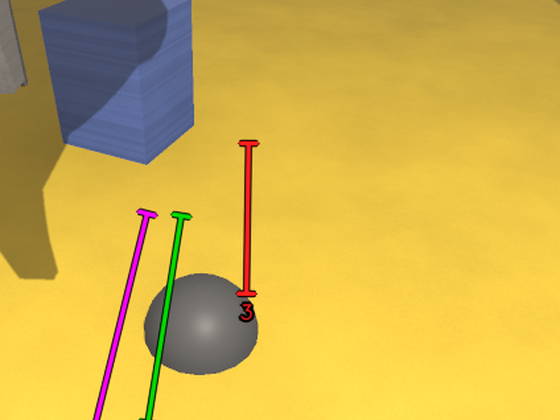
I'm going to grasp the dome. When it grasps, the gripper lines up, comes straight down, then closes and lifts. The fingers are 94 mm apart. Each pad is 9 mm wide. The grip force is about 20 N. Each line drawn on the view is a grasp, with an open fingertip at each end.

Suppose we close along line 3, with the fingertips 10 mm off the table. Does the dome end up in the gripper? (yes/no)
no
